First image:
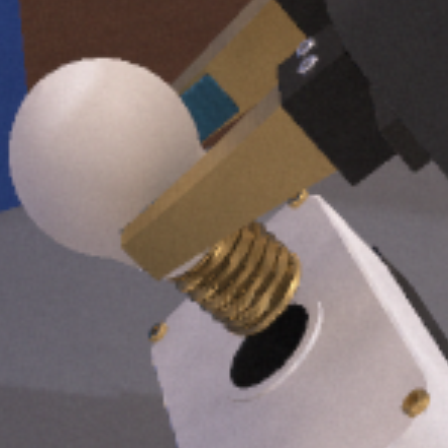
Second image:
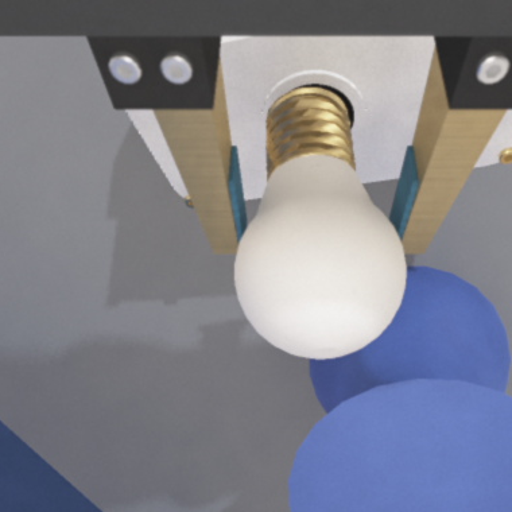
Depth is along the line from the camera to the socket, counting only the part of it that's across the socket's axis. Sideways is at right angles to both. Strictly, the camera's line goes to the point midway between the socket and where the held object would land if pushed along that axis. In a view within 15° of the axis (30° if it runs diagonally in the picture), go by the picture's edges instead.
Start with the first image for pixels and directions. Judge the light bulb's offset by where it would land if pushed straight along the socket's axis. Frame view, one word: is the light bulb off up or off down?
up
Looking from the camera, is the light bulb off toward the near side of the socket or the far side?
Near side
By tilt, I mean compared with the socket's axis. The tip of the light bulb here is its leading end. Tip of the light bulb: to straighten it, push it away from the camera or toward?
Toward
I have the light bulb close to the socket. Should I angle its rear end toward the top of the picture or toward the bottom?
Top
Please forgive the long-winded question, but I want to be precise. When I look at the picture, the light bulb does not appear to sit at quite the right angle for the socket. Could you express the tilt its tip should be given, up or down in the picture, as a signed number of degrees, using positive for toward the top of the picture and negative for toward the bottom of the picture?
-3°
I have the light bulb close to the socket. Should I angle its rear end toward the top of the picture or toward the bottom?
Top
